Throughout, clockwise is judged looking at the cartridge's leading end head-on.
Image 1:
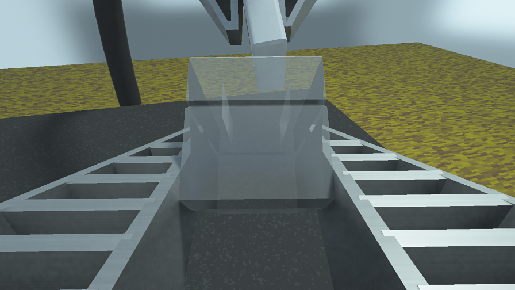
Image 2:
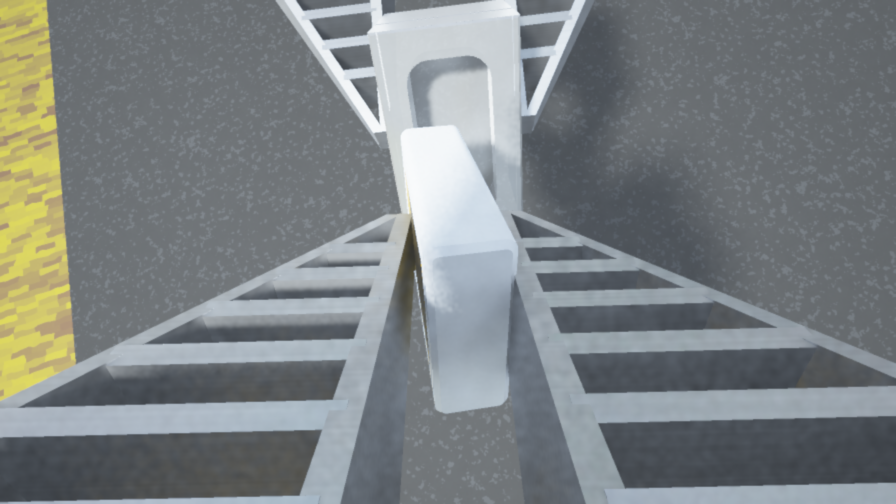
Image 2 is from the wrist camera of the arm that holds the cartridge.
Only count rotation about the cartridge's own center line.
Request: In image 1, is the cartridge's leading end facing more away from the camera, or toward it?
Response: Toward
